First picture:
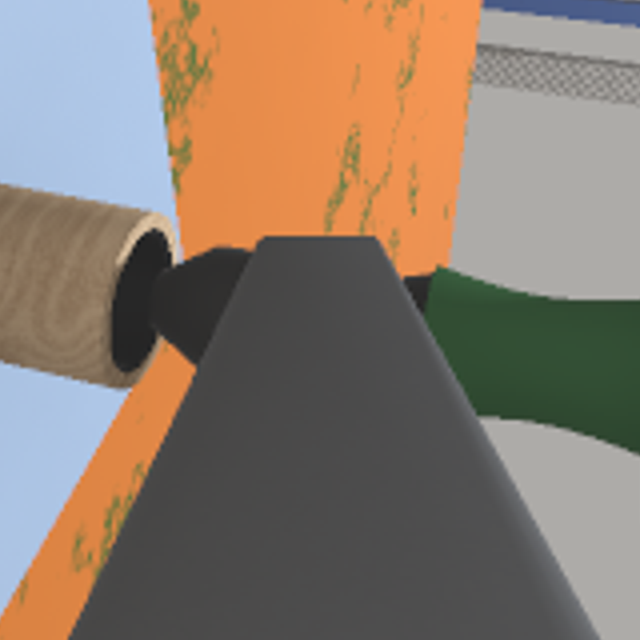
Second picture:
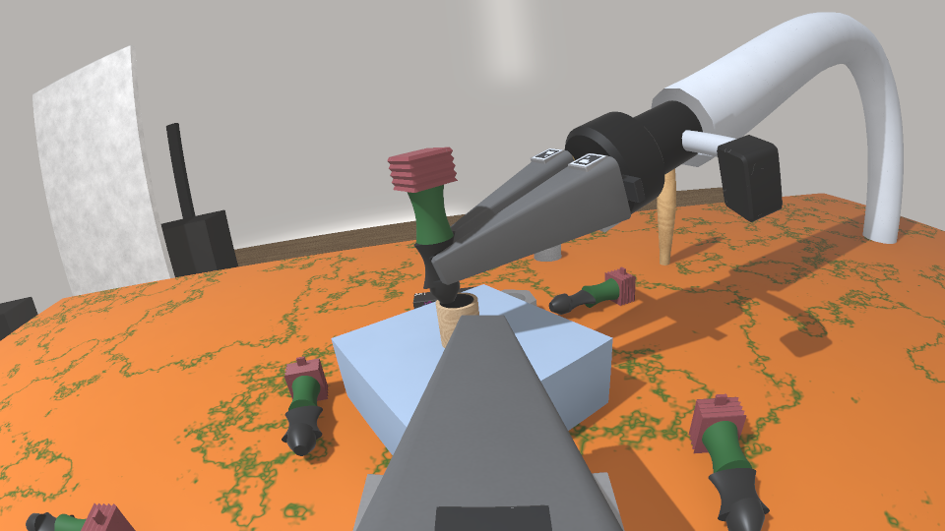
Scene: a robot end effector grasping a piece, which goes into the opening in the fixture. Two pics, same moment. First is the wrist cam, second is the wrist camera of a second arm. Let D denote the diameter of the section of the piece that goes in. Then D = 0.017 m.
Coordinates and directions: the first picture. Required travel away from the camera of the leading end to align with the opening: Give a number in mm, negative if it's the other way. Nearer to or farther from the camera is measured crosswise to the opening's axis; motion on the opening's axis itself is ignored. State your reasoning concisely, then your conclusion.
The first picture: leading end at [159, 299], opening at [142, 300]
The second picture: leading end at [447, 300], opening at [456, 300]
Let g be the gap along the axis, d the offset away from the first picture's camera, and s the offset downward in the first picture
s ≈ -0.7 mm
In the first picture it looks 2.3 mm out along the axis: 0.93 g + 0.38 d = 2.3
In the second picture it looks -5.1 mm across the axis (right is positive): -0.96 d + 0.29 s = -5.1
Solving: g = 0.4 mm, d = 5.1 mm
Final answer: -5.1
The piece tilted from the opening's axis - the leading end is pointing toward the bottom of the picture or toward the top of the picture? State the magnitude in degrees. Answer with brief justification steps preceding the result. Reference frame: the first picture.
Leading end at [159, 299]
50 mm back along its center line: [526, 356]
If it were straight, that would be at [523, 374]
The difference has a component of 18.5 px toward the top of the picture
At about 8.01 px/mm, that's 18.5 / 8.01 = 2.3 mm
Its rear end leans asin(2.3 / 50) = 3° that way, so its leading end points toward the bottom of the picture
Final answer: Down, 3°
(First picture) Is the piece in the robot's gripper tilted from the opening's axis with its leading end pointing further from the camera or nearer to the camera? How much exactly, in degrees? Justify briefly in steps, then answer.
If it were straight, the piece would be seen about 69° from end-on
It's seen about 72° from end-on
Its rear end leans 72 - 69 = 3° further from the camera, so its leading end points nearer to the camera
Final answer: Nearer, 3°
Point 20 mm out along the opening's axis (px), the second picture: [452, 267]
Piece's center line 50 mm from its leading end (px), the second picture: [430, 215]
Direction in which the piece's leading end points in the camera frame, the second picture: [0.16, 0.92, 0.36]
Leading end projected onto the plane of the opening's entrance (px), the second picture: [447, 301]
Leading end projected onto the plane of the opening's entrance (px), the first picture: [157, 298]
